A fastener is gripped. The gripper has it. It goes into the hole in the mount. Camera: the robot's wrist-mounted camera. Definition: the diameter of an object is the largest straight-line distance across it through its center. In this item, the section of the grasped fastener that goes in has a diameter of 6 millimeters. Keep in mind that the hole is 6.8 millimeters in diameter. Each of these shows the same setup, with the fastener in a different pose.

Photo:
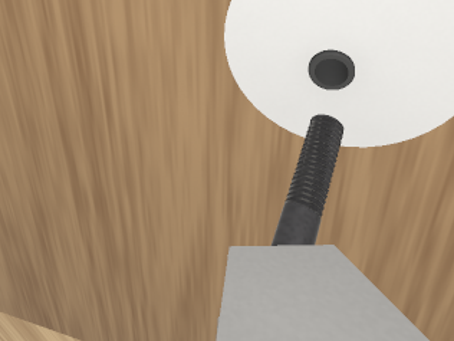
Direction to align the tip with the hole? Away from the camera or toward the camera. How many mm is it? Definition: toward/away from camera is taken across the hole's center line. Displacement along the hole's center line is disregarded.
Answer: Toward, 1 mm
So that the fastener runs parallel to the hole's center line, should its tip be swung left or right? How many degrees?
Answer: Left, 13°
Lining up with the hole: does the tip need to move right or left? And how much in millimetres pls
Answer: Right, 1 mm
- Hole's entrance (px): (331, 72)
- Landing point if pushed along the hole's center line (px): (327, 76)

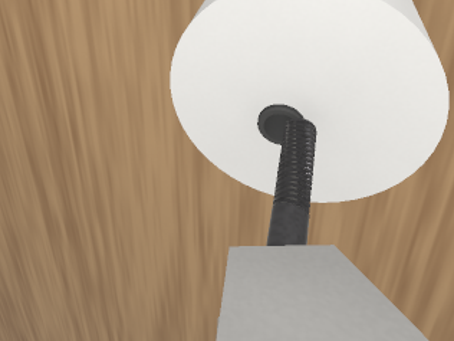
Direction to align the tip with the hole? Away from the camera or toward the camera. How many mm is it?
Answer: Away, 3 mm
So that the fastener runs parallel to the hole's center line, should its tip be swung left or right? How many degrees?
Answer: Left, 1°
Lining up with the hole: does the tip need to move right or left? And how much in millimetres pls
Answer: Left, 4 mm
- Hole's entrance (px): (280, 127)
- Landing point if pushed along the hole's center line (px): (301, 120)

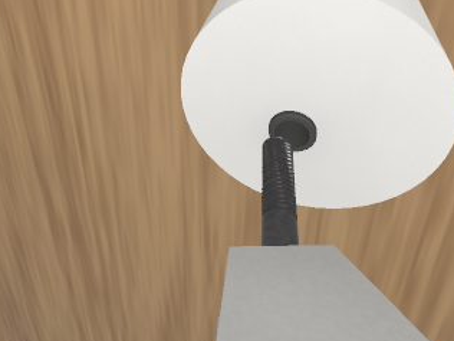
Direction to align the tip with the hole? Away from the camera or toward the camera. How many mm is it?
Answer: Toward, 2 mm
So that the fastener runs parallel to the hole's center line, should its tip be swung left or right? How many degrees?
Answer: Right, 7°
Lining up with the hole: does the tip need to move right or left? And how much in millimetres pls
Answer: Right, 3 mm
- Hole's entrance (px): (291, 134)
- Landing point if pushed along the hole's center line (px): (278, 141)

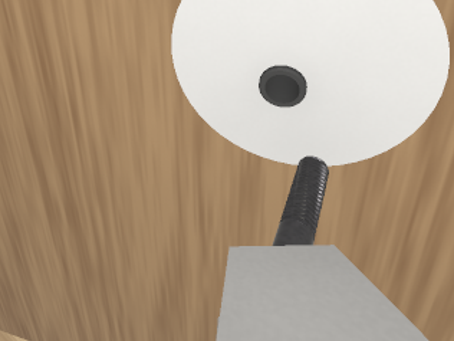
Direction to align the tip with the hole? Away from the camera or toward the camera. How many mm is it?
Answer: Toward, 14 mm
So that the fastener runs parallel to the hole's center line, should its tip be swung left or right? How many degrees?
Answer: Left, 9°
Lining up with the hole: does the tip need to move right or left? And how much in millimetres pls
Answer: Left, 7 mm
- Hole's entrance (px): (282, 89)
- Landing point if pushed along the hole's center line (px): (314, 148)

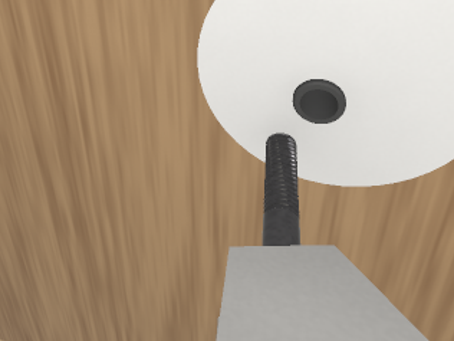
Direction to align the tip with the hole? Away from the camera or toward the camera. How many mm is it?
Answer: Toward, 10 mm
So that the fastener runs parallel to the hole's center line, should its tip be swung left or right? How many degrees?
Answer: Right, 5°
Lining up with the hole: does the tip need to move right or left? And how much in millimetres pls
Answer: Right, 6 mm
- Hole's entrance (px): (318, 104)
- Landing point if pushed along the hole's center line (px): (281, 142)

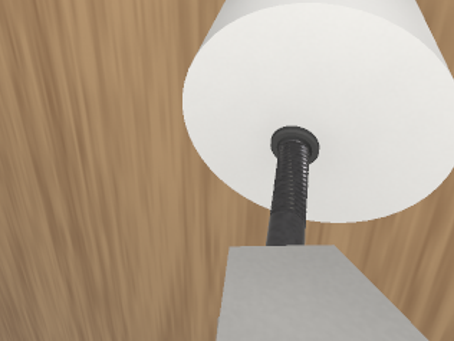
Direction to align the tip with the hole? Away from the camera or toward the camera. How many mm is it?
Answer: 0 mm
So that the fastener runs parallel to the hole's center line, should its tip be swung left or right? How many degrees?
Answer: 0°
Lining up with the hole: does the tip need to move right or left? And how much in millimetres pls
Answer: 0 mm
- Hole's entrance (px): (294, 149)
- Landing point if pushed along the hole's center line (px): (294, 149)

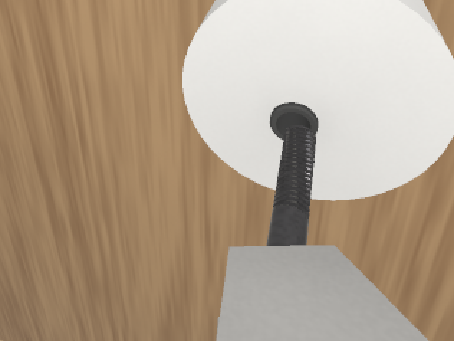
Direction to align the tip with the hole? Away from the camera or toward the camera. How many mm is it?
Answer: Away, 1 mm
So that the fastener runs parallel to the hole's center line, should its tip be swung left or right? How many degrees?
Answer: Left, 2°
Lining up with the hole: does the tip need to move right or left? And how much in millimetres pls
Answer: Left, 2 mm
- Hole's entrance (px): (293, 126)
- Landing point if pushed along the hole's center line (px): (301, 124)

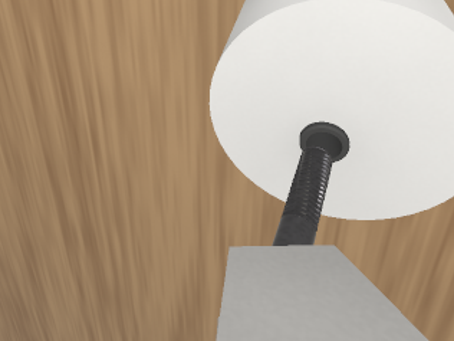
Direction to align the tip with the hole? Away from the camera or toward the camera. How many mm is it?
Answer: Toward, 1 mm
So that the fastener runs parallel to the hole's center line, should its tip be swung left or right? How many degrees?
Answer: Left, 9°
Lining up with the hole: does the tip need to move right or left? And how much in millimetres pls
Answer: Right, 1 mm
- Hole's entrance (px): (323, 145)
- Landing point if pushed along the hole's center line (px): (317, 150)
